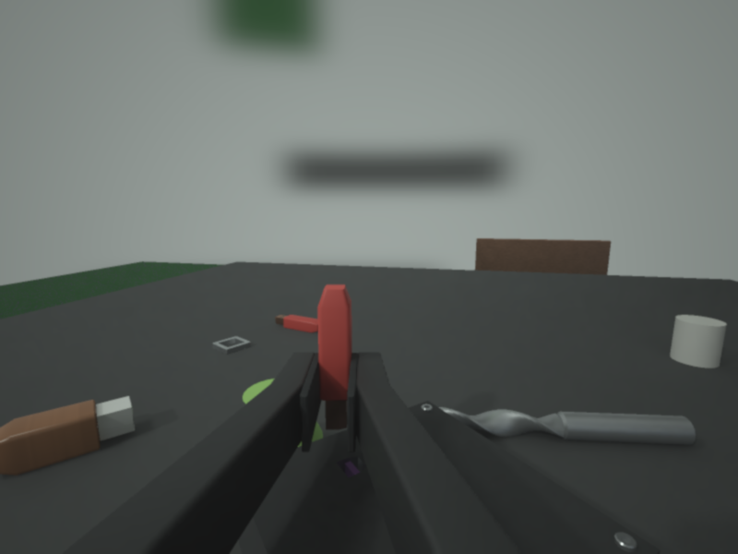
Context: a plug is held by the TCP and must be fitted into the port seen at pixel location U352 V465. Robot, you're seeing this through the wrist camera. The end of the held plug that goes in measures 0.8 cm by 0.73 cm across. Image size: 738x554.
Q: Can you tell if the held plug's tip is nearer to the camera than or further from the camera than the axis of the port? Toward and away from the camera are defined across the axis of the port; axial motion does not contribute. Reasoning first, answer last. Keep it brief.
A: Bottom at (337, 423), port at (352, 465)
Gap along the axis ≈ 7.9 mm
Pushed straight in, it lands at (337, 443)
Its miss has a component of 22.4 px further from the camera
Scale that way ≈ 1.86 px/mm
Offset = 22.4 / 1.86 = 12.0 mm
=> further
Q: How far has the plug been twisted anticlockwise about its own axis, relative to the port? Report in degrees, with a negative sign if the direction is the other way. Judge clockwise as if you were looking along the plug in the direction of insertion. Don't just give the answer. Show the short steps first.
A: Across its bottom, its midline runs from (326, 423) to (347, 423)
Matched to the port, that would run from (327, 427) to (345, 420)
So it's rolled about 32° clockwise
=> -32
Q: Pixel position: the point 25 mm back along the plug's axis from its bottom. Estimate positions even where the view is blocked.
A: (336, 358)
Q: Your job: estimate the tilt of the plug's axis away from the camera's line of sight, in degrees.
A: 58
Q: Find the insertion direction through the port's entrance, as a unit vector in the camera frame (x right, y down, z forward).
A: [0.00, 0.98, 0.18]
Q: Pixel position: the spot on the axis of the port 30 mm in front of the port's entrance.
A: (351, 381)
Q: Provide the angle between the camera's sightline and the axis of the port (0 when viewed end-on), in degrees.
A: 53
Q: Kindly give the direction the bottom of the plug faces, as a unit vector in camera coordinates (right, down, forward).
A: [0.00, 0.98, 0.18]
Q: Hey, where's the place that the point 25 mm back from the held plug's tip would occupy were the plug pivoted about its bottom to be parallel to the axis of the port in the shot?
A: (336, 358)
